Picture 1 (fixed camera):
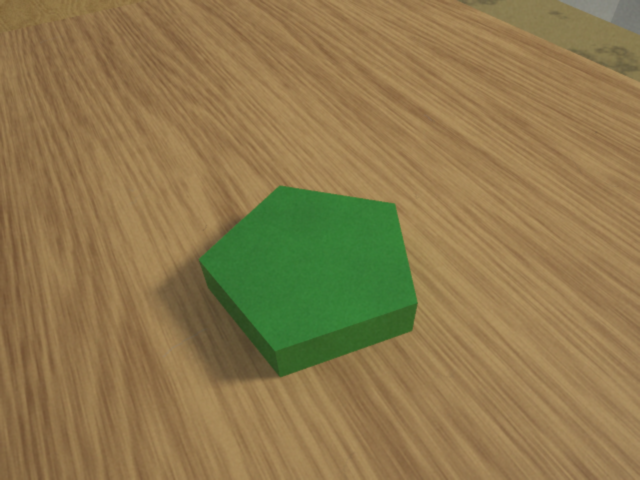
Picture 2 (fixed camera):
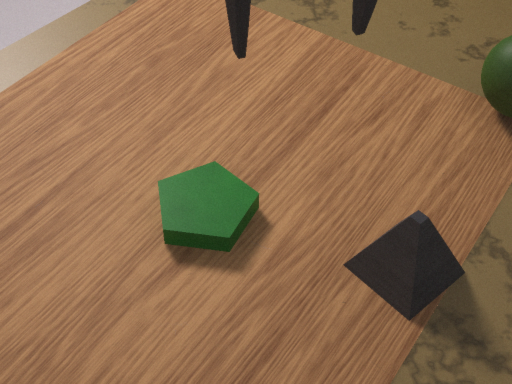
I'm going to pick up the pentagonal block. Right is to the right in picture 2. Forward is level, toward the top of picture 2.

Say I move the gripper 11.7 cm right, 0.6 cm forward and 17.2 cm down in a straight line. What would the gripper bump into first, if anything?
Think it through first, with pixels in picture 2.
Path of the gripper's tip: [299, 43] to [454, 251]
Height above the table: 18.6 cm to 1.4 cm
After 18.0 cm, a finger hits the pyramid at [396, 239].
Answer: The pyramid
